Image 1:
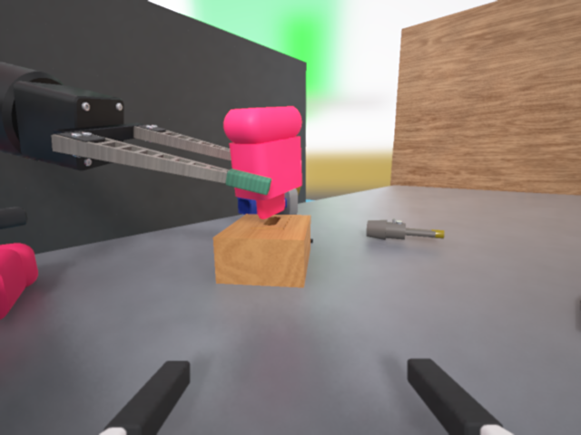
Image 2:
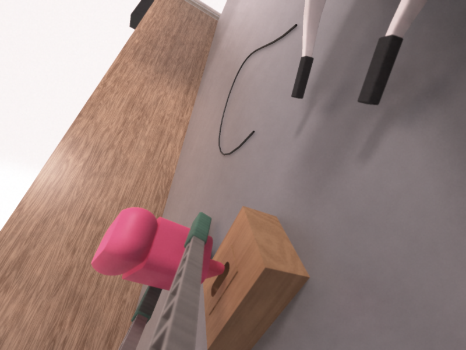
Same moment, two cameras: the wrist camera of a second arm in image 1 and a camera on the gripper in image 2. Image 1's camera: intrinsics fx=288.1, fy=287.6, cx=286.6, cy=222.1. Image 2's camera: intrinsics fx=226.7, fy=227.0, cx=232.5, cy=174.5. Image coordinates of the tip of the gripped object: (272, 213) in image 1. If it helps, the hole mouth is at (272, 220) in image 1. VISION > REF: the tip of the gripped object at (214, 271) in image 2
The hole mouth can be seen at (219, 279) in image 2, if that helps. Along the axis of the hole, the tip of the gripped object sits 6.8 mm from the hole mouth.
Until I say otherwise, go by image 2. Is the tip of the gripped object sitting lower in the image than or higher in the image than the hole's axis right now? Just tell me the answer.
higher
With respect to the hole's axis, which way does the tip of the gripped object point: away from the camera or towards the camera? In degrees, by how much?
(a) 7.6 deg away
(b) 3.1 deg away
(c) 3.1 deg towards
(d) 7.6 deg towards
a
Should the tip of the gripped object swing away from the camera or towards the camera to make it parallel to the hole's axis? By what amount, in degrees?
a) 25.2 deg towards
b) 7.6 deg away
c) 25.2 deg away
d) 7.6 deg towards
d
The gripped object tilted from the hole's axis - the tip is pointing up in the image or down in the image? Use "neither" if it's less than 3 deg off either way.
down
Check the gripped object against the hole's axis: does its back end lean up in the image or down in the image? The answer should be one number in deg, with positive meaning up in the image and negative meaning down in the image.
5.0
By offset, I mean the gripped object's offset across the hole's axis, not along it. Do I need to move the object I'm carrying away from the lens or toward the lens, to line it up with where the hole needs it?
I need to move it away from the lens.
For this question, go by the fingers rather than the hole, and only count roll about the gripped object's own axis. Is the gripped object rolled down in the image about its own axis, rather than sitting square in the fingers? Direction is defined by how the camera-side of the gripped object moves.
yes
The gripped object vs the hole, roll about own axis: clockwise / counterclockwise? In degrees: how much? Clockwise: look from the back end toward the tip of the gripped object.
clockwise, 28.5 deg
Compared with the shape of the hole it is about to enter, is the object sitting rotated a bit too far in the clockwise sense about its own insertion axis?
Yes
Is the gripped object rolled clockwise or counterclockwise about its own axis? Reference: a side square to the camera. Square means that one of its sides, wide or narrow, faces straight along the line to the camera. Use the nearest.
counterclockwise
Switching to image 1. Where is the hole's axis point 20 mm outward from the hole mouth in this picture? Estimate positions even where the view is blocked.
(272, 195)
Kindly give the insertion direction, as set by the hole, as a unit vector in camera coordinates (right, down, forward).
[0.01, 0.98, 0.22]
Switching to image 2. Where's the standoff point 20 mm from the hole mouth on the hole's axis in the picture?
(193, 274)
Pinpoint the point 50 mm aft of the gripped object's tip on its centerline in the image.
(146, 250)
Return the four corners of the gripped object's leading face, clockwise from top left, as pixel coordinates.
(205, 270), (224, 263), (223, 273), (204, 279)
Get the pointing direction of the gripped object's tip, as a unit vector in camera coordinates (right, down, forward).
[0.80, 0.44, 0.41]
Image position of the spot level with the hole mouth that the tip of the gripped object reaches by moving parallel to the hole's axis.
(222, 273)
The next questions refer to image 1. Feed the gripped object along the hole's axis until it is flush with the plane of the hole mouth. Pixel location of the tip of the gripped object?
(272, 222)
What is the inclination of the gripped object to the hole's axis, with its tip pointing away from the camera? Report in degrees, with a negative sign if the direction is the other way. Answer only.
8.6
